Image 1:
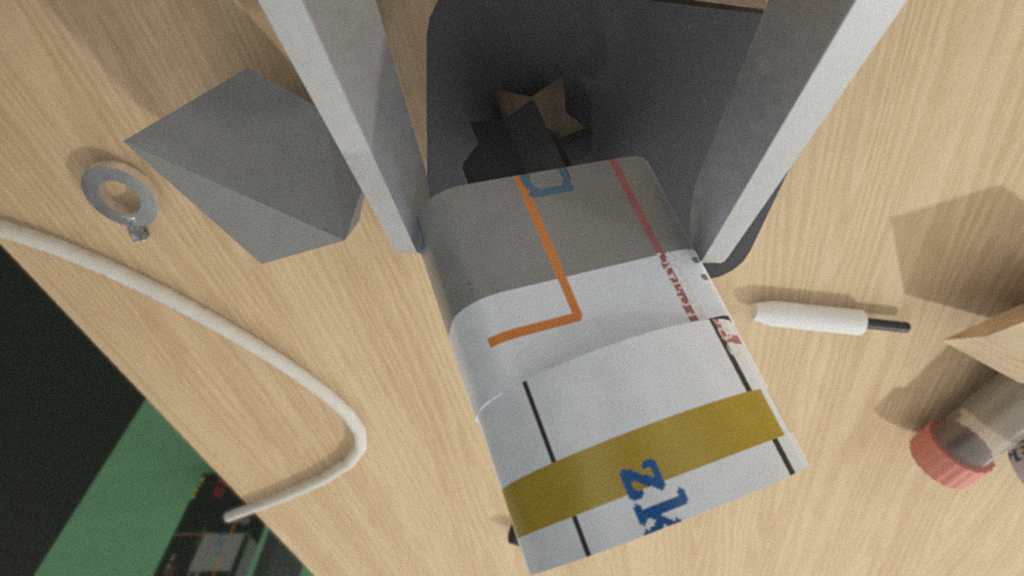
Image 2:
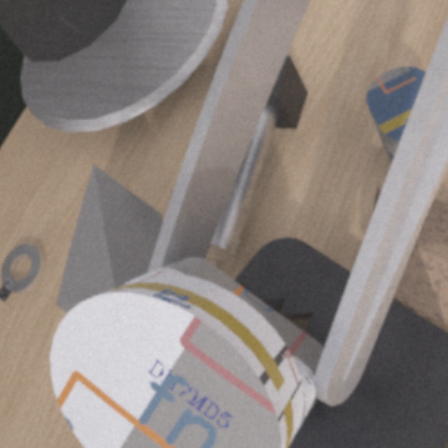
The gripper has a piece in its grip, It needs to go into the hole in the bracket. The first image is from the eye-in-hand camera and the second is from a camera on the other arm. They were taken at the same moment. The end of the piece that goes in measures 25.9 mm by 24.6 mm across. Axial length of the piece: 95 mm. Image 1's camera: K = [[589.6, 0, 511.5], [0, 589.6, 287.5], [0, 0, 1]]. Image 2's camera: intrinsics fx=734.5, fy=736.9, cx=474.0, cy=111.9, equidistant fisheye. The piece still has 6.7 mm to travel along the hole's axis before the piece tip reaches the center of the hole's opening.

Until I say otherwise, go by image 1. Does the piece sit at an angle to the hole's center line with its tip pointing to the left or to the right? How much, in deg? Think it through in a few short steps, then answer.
Tip at (506, 137)
50 mm back along its center line: (581, 312)
If it were straight, that would be at (489, 265)
The difference has a component of 100.5 px to the right
At about 4.9 px/mm, that's 100.5 / 4.9 = 20.5 mm
Its rear end leans asin(20.5 / 50) = 24° that way, so its tip points to the left
Answer: 24° left

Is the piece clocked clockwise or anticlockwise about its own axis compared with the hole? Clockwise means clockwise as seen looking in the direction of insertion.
clockwise

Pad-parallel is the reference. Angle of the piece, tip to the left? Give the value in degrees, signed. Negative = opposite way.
23

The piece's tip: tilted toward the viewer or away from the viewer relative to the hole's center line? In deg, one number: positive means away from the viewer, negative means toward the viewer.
-23
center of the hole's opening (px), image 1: (537, 126)
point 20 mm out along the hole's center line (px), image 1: (534, 167)
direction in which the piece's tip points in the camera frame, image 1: [-0.33, -0.86, 0.38]
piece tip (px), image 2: (256, 319)
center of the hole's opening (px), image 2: (279, 337)
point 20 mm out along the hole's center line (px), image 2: (257, 317)
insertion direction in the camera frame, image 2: [0.11, 0.57, 0.81]
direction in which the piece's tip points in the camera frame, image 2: [-0.06, 0.07, 1.00]
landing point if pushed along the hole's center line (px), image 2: (263, 326)
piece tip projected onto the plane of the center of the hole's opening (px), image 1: (508, 124)

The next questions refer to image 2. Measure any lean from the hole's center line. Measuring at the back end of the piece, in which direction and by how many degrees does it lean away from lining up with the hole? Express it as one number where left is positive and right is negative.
-9°
